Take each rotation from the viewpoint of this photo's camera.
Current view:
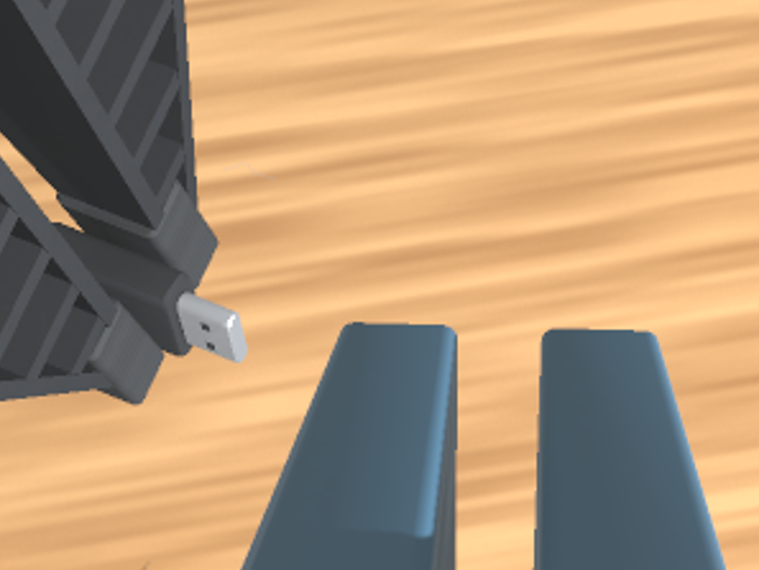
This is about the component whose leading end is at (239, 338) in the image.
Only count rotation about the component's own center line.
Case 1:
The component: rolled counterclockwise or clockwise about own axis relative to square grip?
Clockwise
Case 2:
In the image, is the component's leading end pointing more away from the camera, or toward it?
Toward
